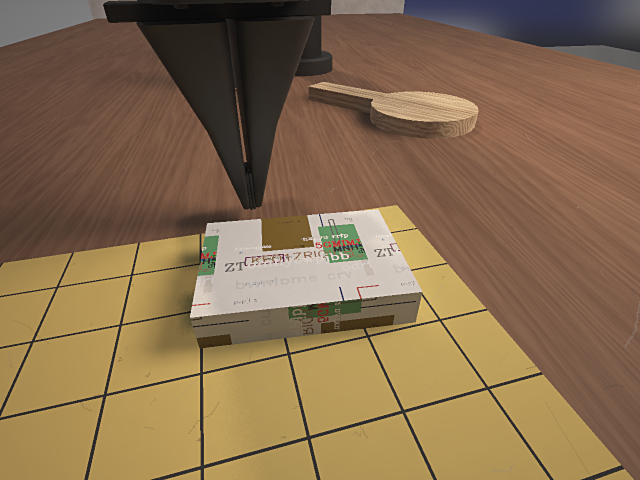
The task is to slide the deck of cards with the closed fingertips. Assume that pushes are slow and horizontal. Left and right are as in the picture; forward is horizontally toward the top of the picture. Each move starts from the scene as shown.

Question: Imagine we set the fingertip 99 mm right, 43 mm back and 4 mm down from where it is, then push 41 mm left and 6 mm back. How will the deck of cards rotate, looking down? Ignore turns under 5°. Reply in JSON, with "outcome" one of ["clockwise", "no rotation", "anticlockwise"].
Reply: {"outcome": "no rotation"}

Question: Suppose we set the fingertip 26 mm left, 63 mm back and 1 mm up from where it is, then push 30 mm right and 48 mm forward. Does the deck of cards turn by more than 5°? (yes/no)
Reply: yes

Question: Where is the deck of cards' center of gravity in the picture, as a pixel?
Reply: [302, 268]

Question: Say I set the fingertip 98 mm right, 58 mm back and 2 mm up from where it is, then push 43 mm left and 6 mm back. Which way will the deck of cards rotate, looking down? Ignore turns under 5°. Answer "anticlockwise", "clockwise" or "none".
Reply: clockwise

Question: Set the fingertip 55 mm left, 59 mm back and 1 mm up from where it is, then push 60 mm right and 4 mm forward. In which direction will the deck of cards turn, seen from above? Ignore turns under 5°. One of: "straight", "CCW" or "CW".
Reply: straight

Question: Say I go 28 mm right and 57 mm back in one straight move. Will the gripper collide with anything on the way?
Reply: Yes

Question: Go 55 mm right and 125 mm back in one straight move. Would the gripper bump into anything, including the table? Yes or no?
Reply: Yes

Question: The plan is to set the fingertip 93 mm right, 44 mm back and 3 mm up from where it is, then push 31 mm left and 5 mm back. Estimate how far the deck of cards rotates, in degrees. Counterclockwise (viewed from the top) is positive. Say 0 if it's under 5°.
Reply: 0

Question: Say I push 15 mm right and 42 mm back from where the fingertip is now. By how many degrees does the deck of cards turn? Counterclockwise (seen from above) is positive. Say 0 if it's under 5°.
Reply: 15
